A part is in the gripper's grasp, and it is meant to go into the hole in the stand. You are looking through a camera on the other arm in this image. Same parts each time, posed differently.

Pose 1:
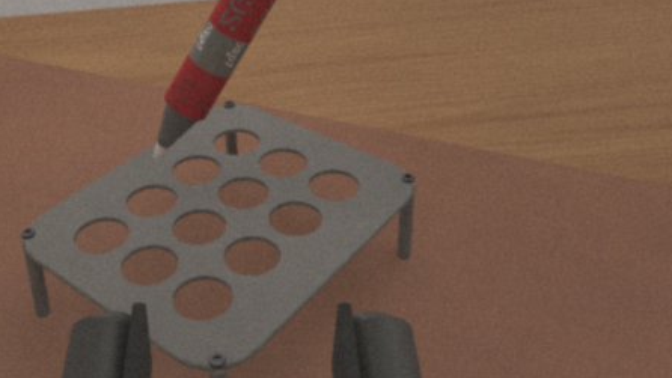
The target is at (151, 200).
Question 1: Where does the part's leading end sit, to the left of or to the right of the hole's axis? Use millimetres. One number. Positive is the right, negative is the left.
+3.1

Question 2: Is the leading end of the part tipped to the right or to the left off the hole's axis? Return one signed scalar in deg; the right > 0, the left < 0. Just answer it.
-32
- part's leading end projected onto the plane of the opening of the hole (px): (158, 180)
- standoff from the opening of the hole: 10.2 mm

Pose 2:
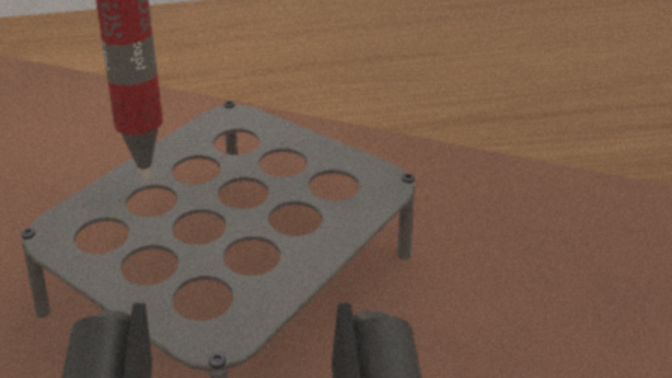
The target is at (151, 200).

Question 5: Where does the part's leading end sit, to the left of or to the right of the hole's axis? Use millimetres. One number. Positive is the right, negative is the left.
-1.0

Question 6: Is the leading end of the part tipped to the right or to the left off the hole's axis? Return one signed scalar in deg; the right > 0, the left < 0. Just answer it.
+1
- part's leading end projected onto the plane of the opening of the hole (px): (148, 196)
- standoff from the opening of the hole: 7.1 mm

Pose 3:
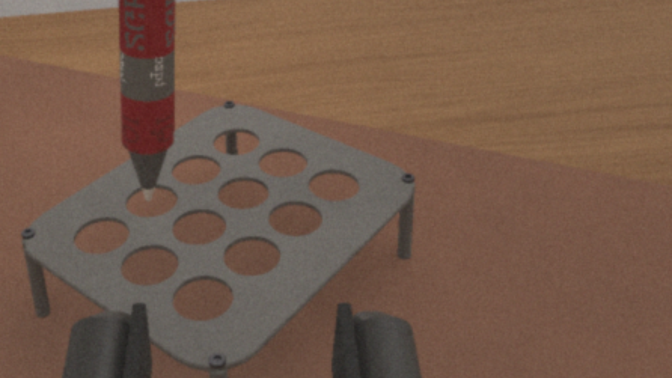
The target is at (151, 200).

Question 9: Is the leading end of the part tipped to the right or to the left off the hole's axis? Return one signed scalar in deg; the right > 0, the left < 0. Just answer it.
-5
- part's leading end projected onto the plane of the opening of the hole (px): (151, 229)
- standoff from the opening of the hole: 11.9 mm
